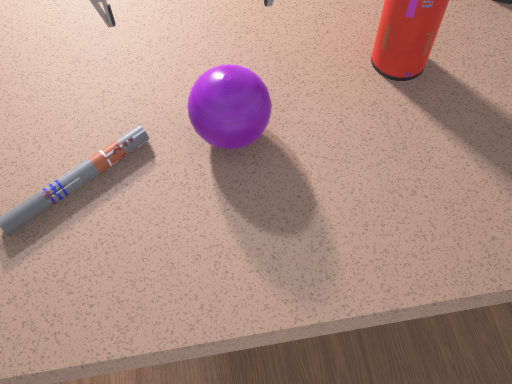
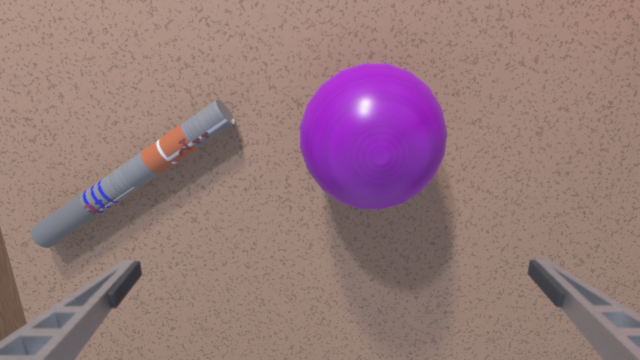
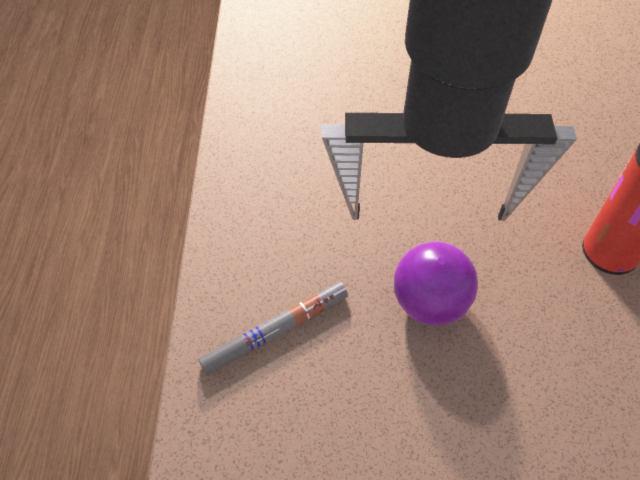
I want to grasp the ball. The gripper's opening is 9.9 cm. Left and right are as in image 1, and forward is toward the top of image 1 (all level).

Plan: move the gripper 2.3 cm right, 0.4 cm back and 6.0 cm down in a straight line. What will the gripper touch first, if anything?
Nothing
